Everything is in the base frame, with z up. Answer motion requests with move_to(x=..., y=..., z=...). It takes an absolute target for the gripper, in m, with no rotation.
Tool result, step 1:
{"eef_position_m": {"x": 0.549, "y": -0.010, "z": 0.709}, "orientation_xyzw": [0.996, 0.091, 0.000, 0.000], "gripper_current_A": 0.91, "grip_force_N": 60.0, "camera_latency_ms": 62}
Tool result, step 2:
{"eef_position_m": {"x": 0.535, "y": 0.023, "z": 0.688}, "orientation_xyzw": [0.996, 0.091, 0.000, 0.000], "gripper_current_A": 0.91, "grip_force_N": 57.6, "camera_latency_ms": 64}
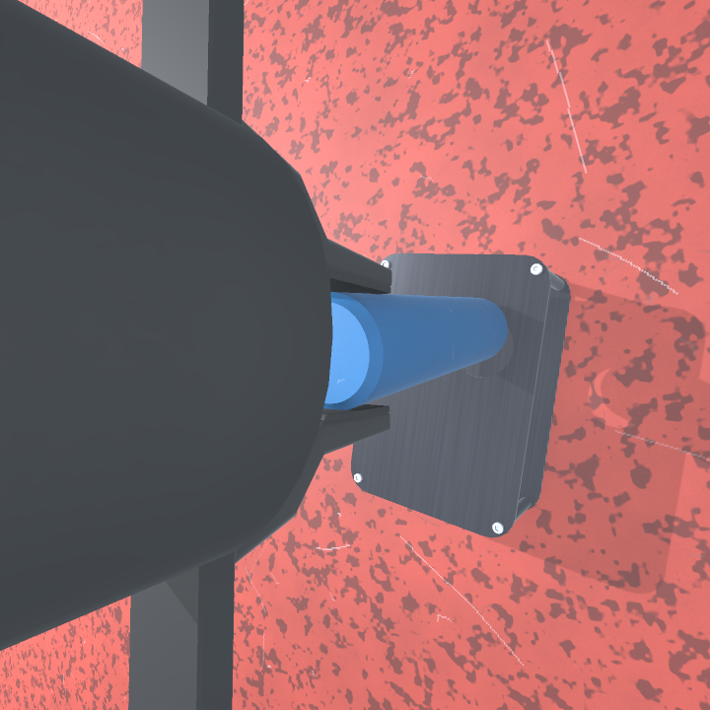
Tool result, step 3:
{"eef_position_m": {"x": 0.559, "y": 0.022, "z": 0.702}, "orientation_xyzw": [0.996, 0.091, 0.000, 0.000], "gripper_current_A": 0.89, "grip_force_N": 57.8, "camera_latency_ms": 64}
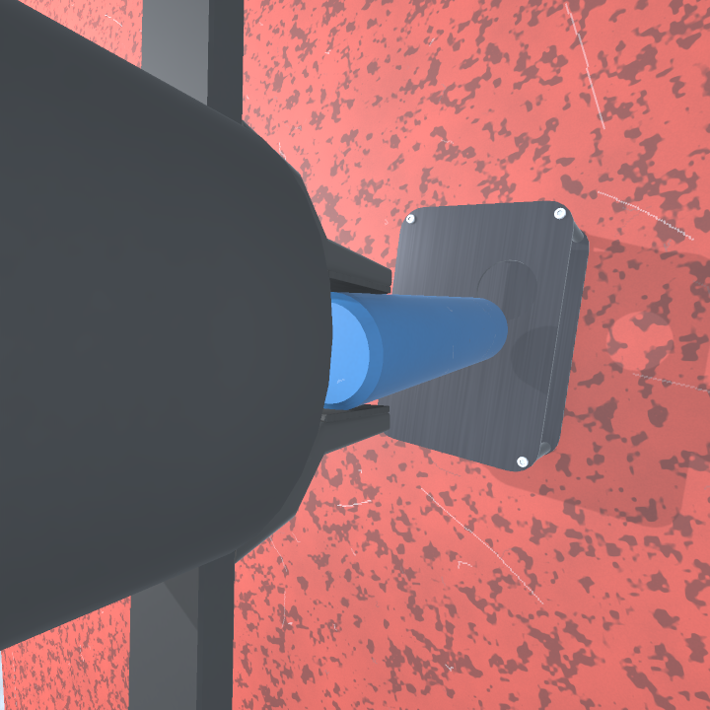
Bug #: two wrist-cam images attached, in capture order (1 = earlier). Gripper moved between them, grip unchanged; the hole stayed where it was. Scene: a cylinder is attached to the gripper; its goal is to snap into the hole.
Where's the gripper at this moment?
{"x": 0.559, "y": 0.022, "z": 0.702}
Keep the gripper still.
move_to(x=0.559, y=0.022, z=0.702)
